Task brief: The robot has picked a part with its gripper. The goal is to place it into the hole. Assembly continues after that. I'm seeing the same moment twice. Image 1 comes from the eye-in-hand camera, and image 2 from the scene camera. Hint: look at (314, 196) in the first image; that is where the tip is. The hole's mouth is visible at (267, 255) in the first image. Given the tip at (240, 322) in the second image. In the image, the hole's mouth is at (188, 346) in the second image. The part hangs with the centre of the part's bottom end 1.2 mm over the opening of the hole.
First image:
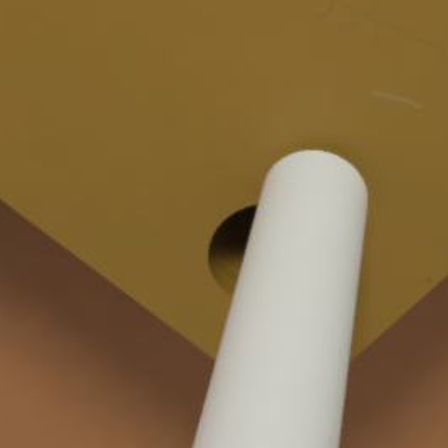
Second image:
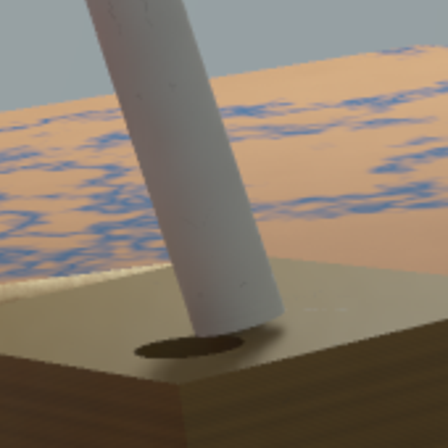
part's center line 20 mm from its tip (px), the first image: (296, 292)
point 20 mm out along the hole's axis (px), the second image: (166, 199)
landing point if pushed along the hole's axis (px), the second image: (241, 331)
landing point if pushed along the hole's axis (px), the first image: (314, 192)
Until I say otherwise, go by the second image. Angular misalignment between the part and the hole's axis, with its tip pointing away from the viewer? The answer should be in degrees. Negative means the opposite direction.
-1
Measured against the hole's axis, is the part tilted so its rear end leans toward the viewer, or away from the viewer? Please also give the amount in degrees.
1 degree away
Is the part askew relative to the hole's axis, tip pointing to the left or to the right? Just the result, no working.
right
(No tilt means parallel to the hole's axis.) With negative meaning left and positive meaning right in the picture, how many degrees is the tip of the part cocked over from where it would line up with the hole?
10°
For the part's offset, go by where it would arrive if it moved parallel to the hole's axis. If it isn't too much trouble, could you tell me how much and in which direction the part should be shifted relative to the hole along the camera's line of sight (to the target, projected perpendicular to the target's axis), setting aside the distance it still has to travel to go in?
8 mm toward the camera
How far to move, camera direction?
8 mm toward the camera.
